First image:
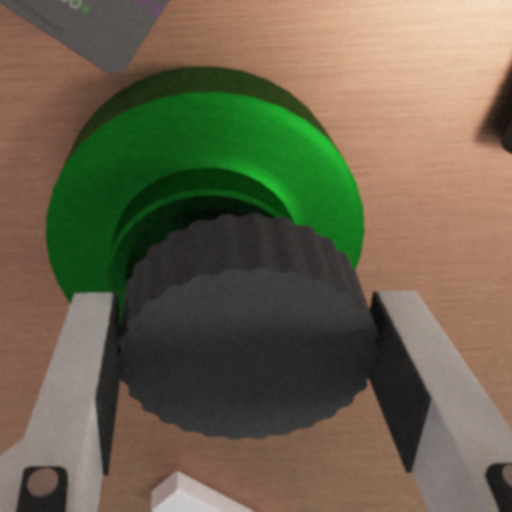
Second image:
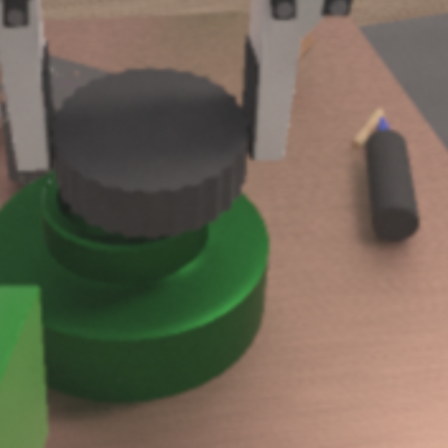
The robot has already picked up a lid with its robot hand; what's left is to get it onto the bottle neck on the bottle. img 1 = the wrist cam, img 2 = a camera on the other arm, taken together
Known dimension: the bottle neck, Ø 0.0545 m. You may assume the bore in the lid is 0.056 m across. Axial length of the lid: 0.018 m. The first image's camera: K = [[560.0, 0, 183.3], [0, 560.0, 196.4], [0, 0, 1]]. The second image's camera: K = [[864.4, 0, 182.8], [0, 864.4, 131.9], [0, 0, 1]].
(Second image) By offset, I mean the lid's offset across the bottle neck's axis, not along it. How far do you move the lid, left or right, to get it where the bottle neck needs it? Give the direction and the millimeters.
8.3 mm left
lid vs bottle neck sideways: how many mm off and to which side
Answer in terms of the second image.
8.3 mm, right
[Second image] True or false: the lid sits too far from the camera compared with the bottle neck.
False
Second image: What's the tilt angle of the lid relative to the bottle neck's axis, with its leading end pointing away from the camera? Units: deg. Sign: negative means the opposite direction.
7
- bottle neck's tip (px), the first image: [207, 280]
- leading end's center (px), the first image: [240, 307]
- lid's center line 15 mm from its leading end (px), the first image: [245, 353]
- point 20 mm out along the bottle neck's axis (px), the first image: [210, 330]
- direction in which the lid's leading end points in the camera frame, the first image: [0.01, -0.57, 0.82]
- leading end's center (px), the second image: [151, 169]
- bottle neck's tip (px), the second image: [126, 193]
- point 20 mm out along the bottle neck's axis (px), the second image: [124, 141]
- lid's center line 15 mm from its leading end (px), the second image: [150, 132]
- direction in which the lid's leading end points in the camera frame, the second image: [-0.01, 0.77, 0.64]
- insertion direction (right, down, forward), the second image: [-0.01, 0.85, 0.53]
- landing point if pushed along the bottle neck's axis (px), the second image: [151, 194]
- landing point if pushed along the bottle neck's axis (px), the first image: [237, 283]
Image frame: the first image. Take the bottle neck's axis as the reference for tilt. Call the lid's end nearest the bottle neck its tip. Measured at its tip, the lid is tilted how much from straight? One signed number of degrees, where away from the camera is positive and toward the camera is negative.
-7°
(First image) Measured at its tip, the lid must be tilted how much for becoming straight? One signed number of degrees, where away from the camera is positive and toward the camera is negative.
+7°
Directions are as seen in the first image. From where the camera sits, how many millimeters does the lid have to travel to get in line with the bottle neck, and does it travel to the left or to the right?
8.1 mm, to the left
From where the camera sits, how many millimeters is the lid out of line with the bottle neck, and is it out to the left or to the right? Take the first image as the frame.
8.1 mm, to the right
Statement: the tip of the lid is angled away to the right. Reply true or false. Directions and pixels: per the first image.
true
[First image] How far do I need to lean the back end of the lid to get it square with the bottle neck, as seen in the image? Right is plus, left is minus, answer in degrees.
2°
